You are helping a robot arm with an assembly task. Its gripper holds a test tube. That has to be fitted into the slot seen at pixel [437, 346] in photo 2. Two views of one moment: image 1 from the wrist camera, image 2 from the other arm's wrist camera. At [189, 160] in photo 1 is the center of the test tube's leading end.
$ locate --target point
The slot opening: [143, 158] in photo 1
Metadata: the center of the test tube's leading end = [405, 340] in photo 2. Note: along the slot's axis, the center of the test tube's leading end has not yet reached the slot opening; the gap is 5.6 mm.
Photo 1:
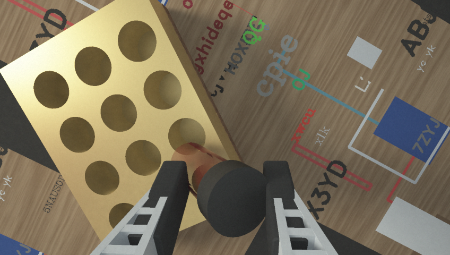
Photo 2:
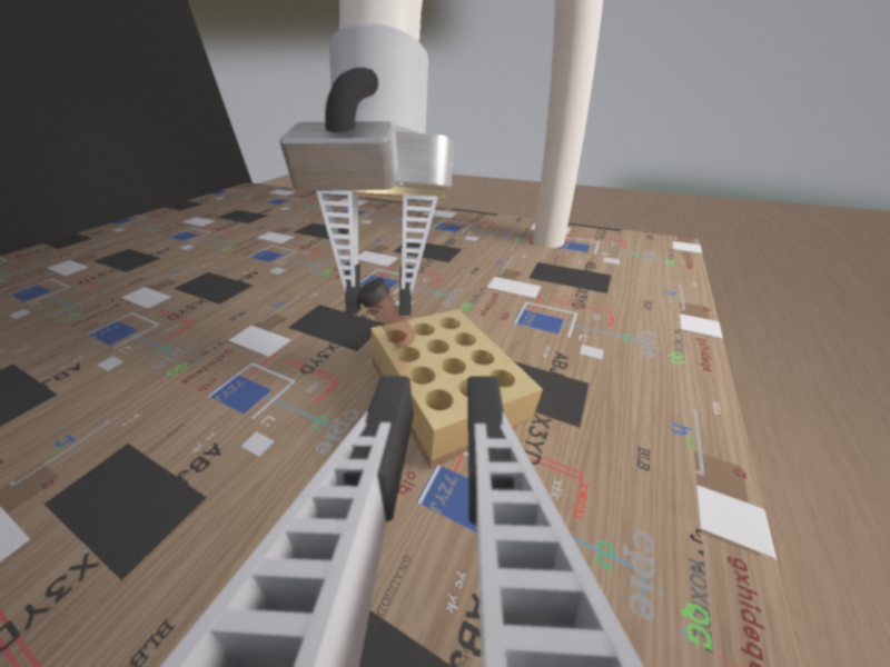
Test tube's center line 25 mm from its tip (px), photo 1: [206, 174]
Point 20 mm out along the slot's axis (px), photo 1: [127, 169]
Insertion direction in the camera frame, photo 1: [0.08, -0.16, 0.98]
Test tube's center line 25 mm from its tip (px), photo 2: [390, 318]
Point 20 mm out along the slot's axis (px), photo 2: [439, 327]
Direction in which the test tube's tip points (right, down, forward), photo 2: [0.43, 0.72, 0.54]
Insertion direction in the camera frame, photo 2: [-0.07, 0.82, 0.57]
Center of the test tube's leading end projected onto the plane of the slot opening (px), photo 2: [405, 345]
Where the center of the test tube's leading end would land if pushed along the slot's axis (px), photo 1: [191, 157]
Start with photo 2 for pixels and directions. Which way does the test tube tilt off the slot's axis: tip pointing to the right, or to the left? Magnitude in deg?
30° right
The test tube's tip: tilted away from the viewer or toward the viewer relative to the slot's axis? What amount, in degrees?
2° away
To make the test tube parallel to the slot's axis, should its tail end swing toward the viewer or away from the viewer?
Away
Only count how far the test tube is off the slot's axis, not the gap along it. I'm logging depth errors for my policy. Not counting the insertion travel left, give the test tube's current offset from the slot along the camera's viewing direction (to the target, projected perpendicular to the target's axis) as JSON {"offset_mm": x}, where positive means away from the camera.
{"offset_mm": -1}
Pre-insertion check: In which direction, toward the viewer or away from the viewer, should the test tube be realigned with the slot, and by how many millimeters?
Away from the viewer, 1 mm
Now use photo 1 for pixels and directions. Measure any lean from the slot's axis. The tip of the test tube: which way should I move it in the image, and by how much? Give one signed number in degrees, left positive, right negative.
-30°
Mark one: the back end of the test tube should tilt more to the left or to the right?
left
